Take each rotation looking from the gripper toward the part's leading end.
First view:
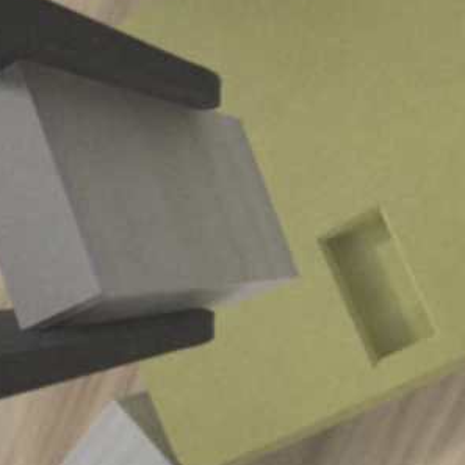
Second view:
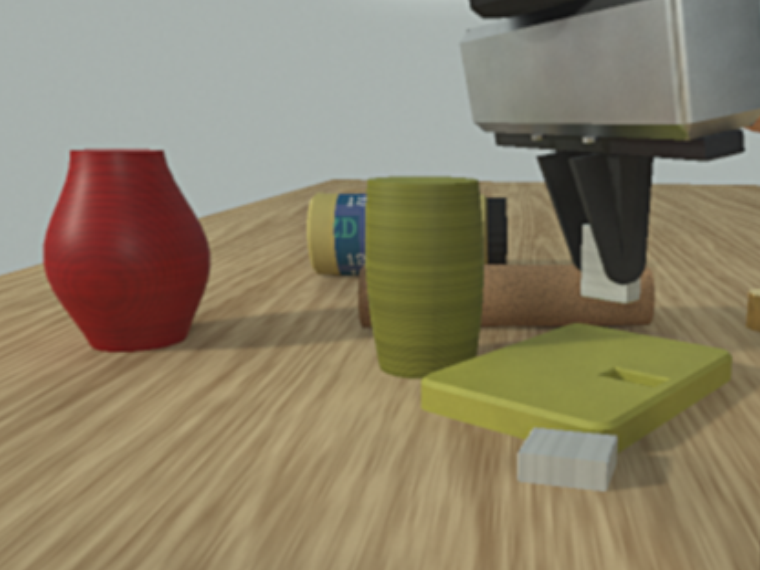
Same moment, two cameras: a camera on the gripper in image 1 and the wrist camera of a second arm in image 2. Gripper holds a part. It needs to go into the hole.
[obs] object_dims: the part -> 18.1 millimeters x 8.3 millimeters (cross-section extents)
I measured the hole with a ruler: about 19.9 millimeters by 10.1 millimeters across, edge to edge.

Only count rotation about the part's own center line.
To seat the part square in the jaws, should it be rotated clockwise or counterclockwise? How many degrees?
Clockwise, 25°
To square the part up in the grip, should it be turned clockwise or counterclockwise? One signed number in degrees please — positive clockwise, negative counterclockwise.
25
